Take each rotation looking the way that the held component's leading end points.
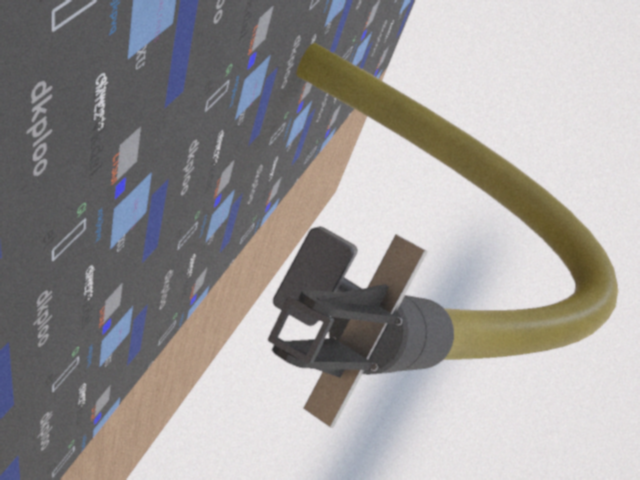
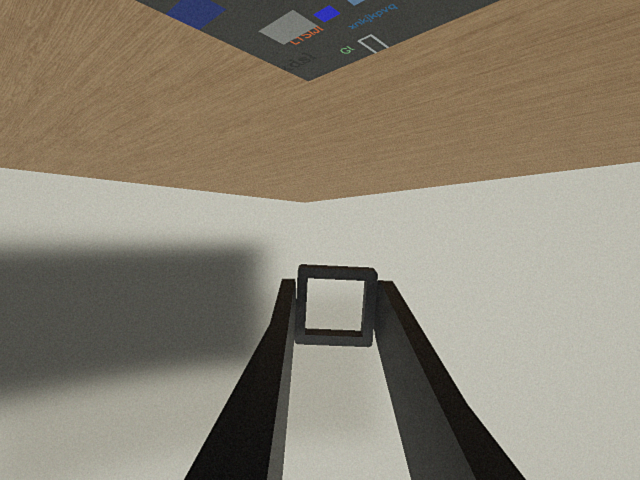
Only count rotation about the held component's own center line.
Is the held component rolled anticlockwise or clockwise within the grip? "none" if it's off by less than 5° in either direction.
none

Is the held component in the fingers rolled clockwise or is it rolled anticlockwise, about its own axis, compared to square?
Clockwise
